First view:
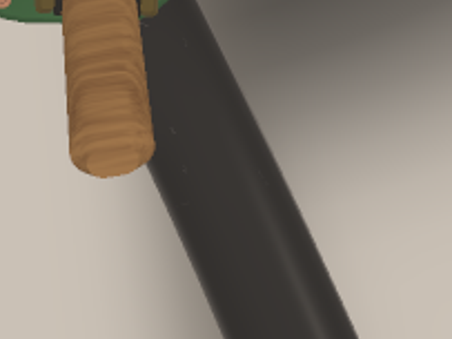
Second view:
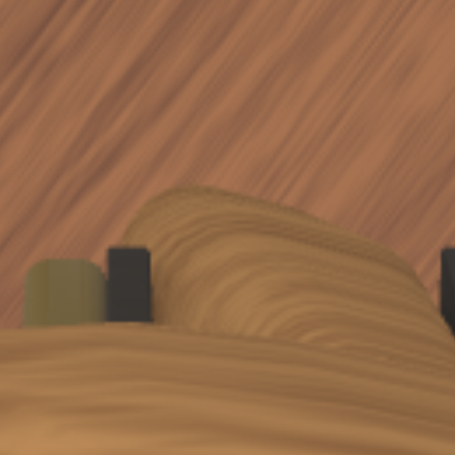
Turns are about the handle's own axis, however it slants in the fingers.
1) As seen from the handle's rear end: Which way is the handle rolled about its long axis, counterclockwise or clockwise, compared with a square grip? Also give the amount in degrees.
Clockwise, 14 degrees
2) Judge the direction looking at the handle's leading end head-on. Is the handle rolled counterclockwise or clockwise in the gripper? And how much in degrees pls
Counterclockwise, 14 degrees
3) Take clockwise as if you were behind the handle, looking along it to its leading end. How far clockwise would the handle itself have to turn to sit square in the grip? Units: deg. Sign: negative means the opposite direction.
-14
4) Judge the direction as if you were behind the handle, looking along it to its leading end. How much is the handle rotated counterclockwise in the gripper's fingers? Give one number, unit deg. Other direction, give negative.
-14
